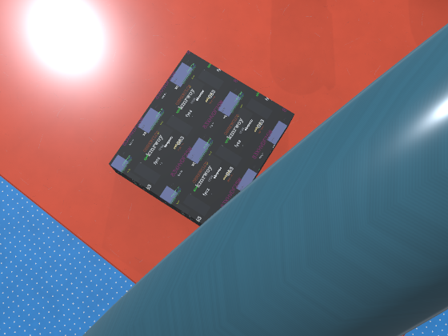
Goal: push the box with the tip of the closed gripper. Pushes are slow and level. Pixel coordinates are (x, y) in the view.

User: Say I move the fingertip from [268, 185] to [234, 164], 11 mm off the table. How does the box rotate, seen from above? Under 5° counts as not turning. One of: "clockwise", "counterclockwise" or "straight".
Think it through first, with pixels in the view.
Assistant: In the view, it goes mostly left.
The center of mass is at [202, 144].
The push's line passes through the center of mass.
Pushing left, through the center of mass, slides it with almost no turn.
Answer: straight
